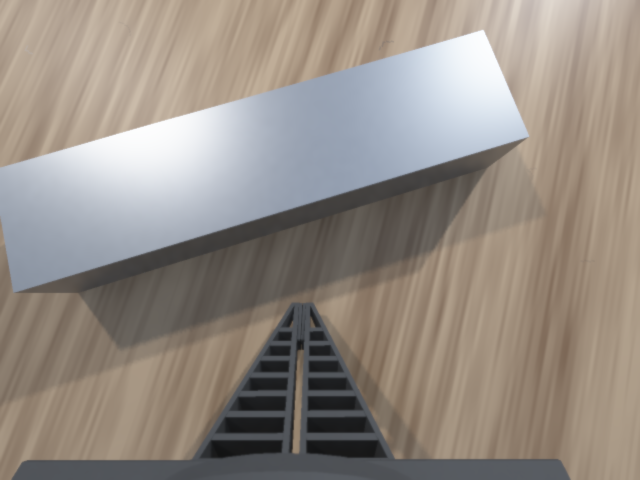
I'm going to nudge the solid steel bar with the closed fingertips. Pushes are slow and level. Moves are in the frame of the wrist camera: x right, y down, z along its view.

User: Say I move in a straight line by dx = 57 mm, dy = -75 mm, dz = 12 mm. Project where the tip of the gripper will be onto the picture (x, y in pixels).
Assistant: (446, 115)

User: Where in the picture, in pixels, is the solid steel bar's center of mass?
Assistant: (269, 168)

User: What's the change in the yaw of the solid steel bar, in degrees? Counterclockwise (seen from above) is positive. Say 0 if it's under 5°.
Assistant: 14
